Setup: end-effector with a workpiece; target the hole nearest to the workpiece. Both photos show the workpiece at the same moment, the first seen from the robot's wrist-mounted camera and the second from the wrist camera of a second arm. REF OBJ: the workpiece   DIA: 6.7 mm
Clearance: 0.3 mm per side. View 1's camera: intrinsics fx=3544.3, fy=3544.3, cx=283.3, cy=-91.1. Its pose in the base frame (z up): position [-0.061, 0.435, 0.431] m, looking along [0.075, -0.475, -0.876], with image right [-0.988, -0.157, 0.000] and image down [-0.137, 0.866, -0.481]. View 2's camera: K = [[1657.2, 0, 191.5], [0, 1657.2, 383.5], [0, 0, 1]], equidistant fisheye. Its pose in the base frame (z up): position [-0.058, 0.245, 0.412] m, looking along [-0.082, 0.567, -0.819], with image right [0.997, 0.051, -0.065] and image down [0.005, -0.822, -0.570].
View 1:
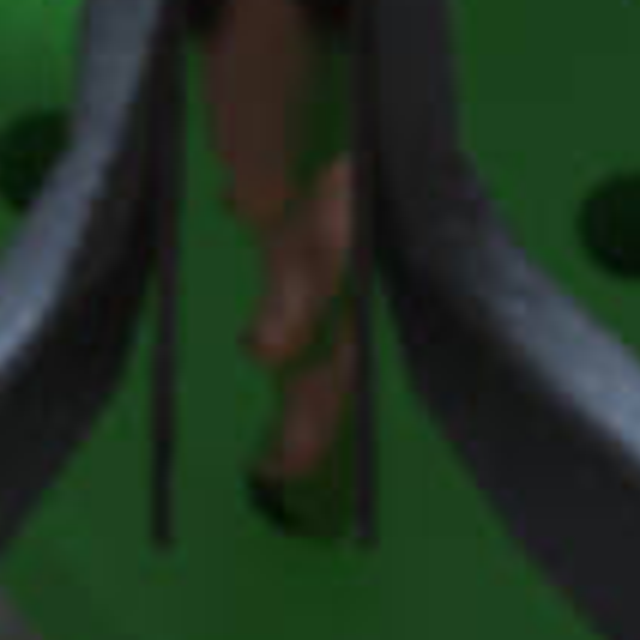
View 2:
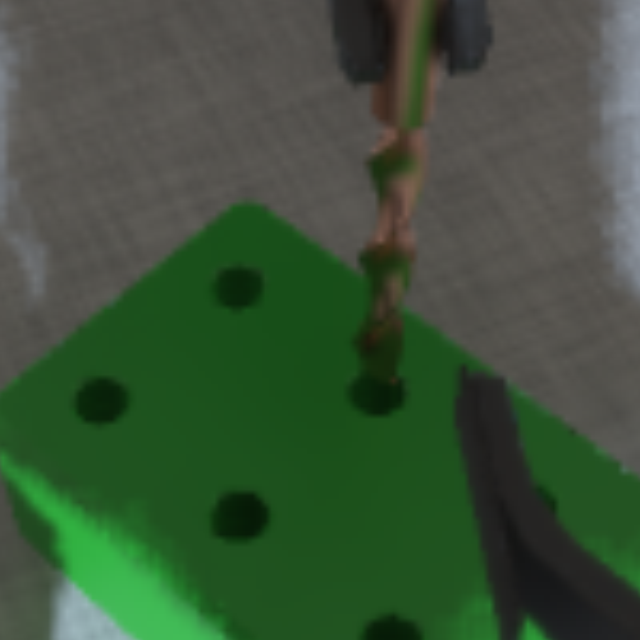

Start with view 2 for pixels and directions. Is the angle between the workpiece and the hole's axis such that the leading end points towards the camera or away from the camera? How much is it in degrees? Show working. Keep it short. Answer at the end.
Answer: If it were straight, the workpiece would be seen about 35° from end-on
It's seen about 35° from end-on
Its back end leans 35 - 35 = 0°
=> 0°

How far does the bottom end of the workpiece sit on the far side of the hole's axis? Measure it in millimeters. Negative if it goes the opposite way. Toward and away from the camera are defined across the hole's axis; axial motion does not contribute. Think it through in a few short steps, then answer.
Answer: View 2: leading end at (374, 363), hole at (377, 390)
View 1: leading end at (310, 494), hole at (309, 472)
Let g be the gap along the axis, d the offset away from view 2's camera, and s the offset to the right in view 2
s ≈ -0.5 mm
In view 2 it looks 3.4 mm out along the axis: 0.57 g + 0.82 d = 3.4
In view 1 it looks -1.2 mm out along the axis: 0.34 g - 0.92 d + 0.17 s = -1.2
Solving: g = 2.8 mm, d = 2.2 mm
=> 2.2
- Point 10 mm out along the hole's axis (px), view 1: (310, 410)
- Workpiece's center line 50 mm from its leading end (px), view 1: (275, 97)
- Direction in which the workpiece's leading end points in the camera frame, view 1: [0.04, 0.50, 0.87]
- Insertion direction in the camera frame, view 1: [0.00, 0.48, 0.88]
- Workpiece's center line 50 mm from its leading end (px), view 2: (403, 90)
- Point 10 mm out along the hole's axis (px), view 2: (379, 344)
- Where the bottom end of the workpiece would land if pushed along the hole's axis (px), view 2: (373, 376)
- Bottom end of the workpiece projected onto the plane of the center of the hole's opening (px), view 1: (310, 510)
